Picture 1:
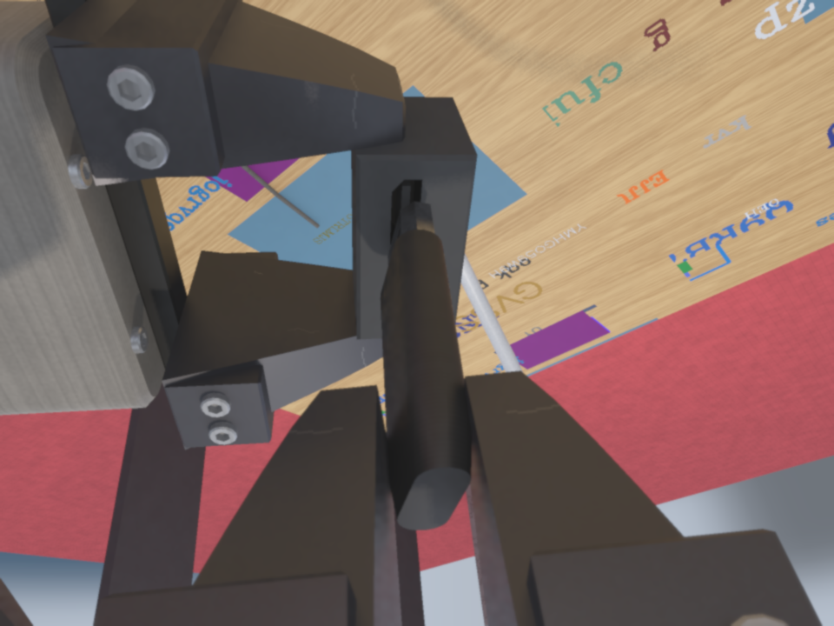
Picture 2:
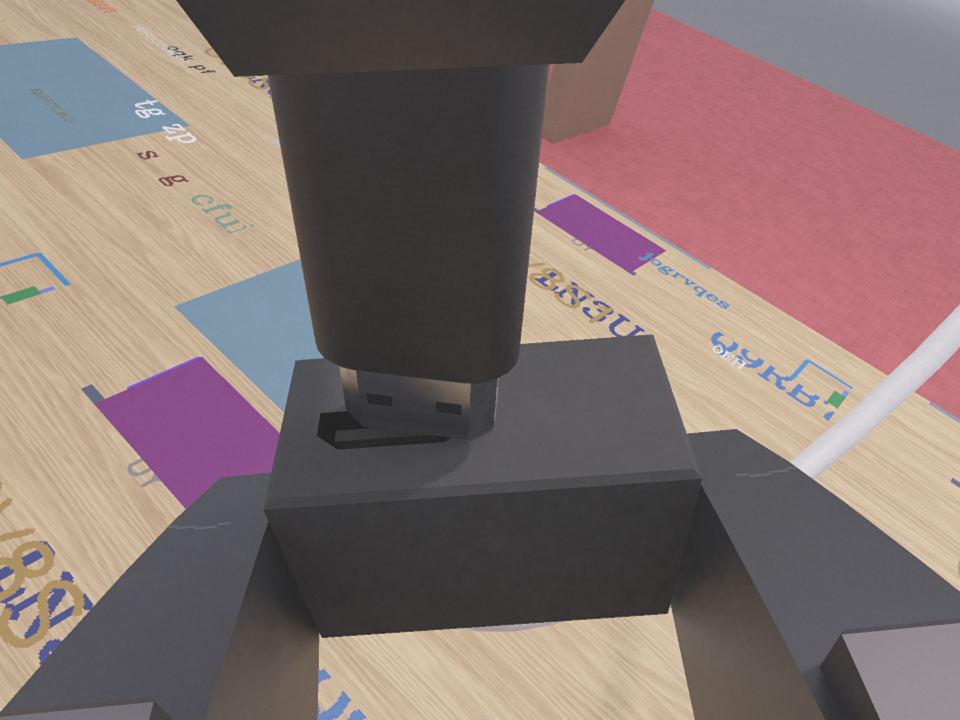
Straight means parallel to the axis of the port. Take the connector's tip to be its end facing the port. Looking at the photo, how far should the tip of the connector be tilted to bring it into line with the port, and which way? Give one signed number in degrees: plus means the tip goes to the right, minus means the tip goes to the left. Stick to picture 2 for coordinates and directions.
5°
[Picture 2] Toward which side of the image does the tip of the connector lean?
Left
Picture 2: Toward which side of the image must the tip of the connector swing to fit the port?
Right
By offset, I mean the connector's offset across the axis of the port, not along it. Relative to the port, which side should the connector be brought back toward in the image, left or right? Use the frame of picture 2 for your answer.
Left
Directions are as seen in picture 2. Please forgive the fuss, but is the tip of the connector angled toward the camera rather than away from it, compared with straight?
No
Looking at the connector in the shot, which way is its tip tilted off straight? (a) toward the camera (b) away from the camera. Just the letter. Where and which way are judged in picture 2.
b
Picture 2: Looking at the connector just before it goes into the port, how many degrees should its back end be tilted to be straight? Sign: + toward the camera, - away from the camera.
-3°
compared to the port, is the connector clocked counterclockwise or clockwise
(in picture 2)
clockwise
